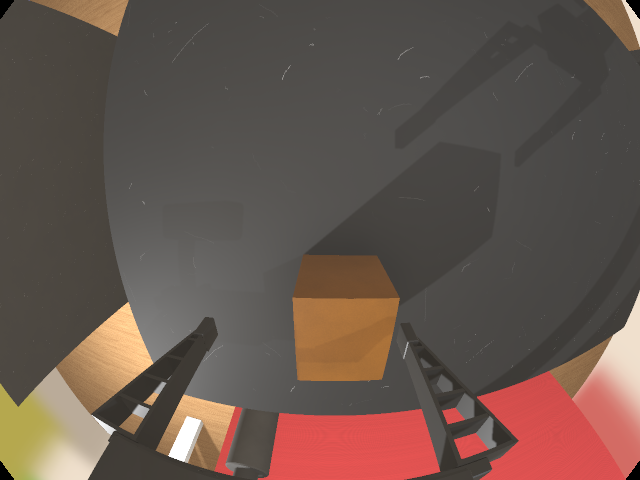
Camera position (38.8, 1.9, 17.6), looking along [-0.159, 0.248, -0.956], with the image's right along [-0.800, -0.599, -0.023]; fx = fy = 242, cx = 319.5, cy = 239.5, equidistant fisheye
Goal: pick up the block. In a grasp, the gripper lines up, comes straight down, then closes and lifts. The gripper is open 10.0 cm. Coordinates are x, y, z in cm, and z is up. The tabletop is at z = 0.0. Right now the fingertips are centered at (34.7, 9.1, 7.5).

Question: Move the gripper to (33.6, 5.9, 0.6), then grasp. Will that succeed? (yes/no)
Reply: no

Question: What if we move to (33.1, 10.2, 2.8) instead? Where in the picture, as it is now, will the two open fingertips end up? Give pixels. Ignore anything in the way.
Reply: (252, 310) and (386, 312)

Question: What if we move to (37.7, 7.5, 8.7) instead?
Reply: (171, 285) and (383, 294)

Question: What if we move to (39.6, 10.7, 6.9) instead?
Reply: (150, 289) and (306, 302)

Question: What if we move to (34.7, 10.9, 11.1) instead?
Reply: (180, 385) and (386, 403)

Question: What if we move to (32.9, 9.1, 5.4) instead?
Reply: (252, 322) and (408, 323)

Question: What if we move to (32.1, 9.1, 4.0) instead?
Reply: (266, 316) and (409, 316)

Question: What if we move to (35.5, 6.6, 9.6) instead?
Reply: (205, 311) and (436, 315)
